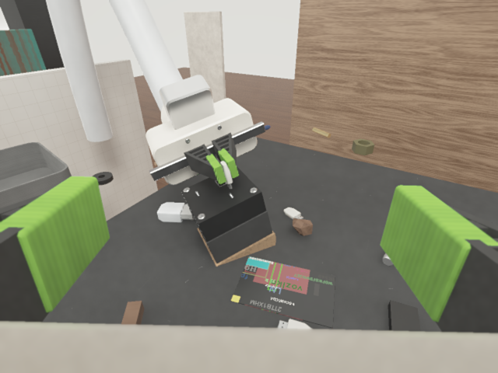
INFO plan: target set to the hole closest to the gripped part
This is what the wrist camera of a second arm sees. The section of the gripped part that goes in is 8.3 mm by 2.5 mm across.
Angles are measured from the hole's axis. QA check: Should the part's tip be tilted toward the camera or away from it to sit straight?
The tip should be tilted 6° away from the camera.
